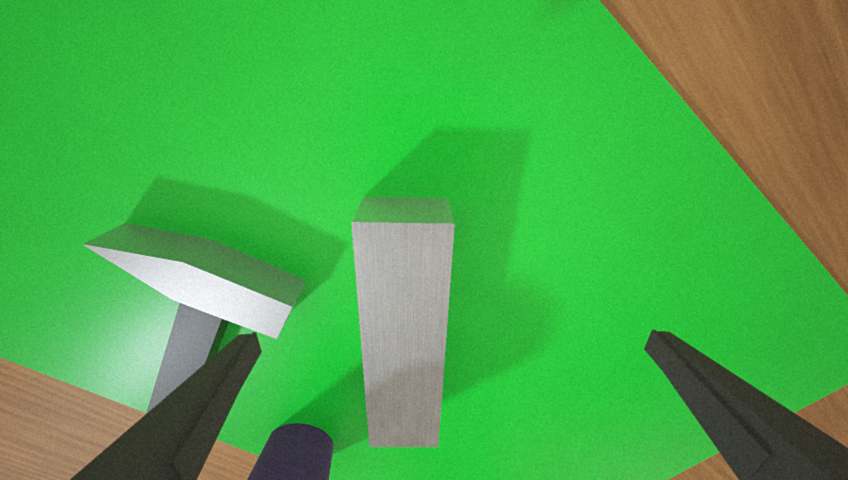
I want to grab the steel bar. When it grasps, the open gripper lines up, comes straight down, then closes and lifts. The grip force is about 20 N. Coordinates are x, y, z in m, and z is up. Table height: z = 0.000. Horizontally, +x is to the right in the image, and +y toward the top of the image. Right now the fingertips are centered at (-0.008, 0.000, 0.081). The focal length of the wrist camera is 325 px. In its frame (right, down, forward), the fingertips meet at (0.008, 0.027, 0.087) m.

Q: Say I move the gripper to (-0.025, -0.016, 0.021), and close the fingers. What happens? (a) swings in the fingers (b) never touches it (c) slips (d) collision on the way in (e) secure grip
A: a

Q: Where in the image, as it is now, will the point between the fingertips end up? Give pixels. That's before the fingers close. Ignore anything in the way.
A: (403, 271)

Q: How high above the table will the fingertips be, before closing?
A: 0.021 m

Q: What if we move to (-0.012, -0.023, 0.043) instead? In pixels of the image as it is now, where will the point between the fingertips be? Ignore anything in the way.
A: (433, 315)

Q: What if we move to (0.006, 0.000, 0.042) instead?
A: (481, 265)

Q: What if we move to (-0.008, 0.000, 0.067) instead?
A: (450, 307)

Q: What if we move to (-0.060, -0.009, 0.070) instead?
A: (283, 338)

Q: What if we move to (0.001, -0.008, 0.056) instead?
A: (474, 305)

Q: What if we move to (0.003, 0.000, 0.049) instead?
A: (479, 274)

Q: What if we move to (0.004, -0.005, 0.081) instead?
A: (498, 354)

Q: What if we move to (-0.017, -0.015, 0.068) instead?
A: (424, 347)
